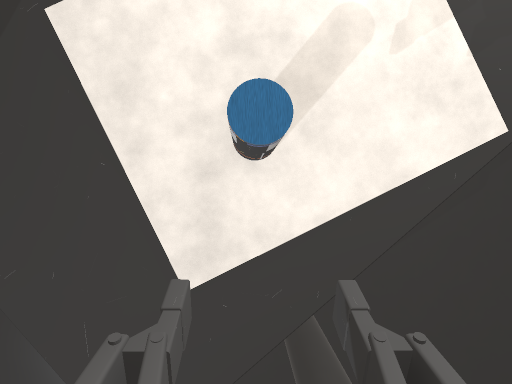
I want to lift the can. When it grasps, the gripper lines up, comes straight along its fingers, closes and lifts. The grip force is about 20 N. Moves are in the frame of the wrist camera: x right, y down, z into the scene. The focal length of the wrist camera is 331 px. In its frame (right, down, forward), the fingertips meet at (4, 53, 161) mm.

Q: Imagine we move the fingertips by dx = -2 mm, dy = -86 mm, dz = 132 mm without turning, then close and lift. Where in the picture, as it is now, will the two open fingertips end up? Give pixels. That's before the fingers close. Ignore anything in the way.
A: (217, 154) and (296, 155)

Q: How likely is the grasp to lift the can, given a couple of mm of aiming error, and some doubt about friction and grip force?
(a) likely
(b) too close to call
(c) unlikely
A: c
